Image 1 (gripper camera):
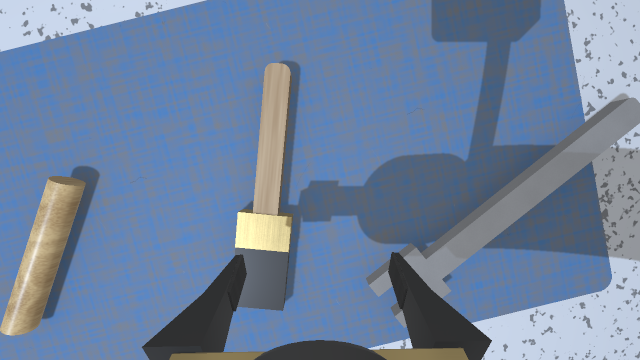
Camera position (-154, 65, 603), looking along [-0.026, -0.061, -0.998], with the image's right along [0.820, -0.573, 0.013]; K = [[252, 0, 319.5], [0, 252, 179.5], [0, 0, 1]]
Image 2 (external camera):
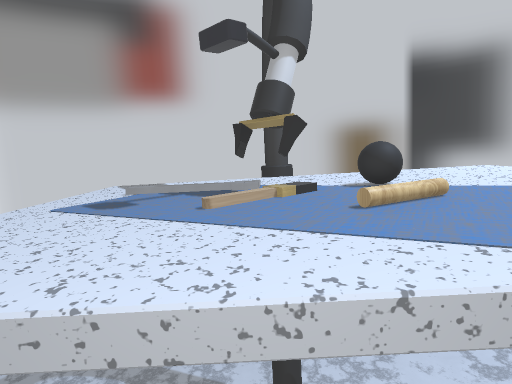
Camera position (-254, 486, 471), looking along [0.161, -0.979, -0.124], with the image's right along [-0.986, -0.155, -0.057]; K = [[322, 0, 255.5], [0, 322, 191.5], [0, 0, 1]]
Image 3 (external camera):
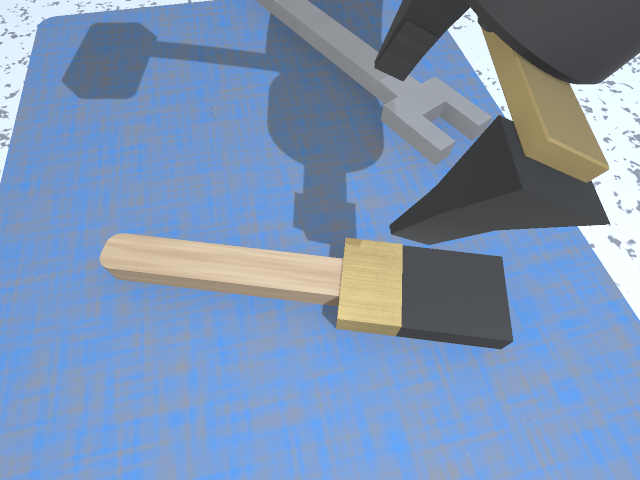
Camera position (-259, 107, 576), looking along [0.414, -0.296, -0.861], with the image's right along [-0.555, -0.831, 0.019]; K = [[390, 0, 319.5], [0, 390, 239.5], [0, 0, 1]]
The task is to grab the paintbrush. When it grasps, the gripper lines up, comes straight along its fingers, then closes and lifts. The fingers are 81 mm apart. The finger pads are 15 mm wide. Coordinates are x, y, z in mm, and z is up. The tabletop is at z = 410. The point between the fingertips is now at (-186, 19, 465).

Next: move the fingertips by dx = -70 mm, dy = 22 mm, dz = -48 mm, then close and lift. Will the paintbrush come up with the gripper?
No.
